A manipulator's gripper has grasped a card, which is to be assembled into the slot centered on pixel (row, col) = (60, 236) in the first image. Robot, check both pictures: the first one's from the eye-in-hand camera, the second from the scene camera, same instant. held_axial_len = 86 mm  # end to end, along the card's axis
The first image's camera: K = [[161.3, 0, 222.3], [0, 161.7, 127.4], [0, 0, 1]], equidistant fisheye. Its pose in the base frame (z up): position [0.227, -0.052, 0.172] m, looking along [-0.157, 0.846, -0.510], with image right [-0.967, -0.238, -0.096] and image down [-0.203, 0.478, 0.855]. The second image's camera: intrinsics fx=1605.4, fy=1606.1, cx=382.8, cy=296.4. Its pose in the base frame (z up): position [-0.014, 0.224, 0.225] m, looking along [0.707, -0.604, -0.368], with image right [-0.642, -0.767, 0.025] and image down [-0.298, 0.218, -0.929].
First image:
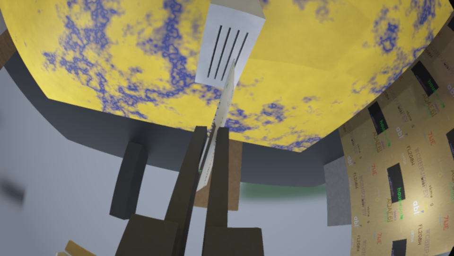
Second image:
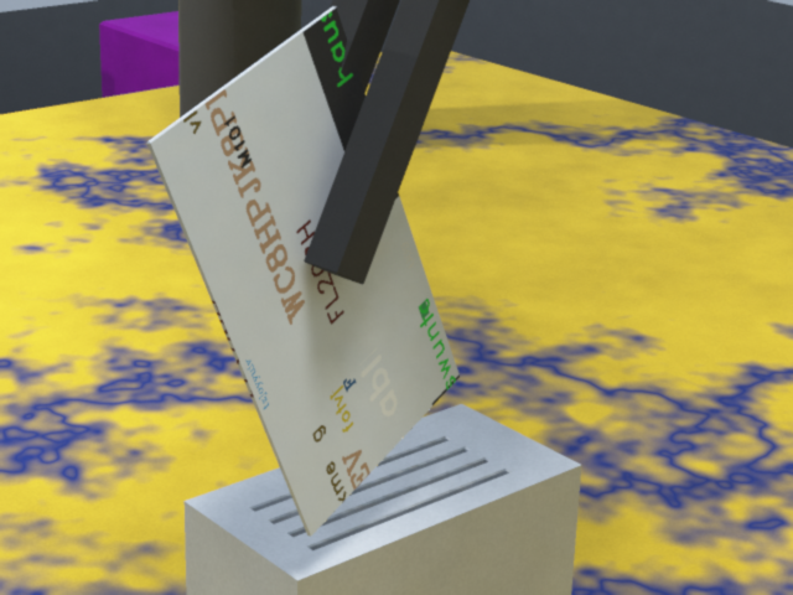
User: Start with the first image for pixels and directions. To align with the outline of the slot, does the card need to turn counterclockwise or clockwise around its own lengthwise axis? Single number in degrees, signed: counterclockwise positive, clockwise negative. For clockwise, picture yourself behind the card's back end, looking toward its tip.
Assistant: -13.2
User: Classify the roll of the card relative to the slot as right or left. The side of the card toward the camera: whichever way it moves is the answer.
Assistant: Left
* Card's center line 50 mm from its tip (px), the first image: [215, 139]
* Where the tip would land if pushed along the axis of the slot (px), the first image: [234, 67]
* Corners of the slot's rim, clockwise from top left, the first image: [246, 33], [248, 34], [229, 82], [227, 81]
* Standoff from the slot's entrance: 15.5 mm
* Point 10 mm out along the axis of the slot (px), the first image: [236, 67]
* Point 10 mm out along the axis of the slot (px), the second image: [415, 464]
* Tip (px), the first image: [233, 79]
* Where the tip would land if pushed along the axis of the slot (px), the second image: [386, 519]
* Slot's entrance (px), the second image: [414, 507]
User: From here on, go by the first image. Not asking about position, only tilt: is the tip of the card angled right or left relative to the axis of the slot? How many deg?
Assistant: Right, 11.0°
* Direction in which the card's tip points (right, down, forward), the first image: [0.28, -0.93, 0.23]
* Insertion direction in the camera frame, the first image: [0.10, -0.85, 0.51]
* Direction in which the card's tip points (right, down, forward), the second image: [0.30, 0.84, 0.45]
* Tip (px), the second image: [388, 452]
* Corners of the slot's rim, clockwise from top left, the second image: [312, 545], [502, 470], [507, 472], [316, 548]
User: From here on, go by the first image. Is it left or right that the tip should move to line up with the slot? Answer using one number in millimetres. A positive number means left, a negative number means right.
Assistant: -1.5
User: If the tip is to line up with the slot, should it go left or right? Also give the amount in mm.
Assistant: Right, 1.5 mm
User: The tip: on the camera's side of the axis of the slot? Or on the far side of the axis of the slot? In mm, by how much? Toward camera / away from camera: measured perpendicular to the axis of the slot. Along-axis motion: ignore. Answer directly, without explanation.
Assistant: Far side, 8.0 mm
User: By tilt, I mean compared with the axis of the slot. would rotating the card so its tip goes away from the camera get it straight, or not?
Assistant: yes
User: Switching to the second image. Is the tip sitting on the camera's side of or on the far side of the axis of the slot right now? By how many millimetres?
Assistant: Camera's side, 5.7 mm
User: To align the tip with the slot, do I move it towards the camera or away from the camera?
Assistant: Away
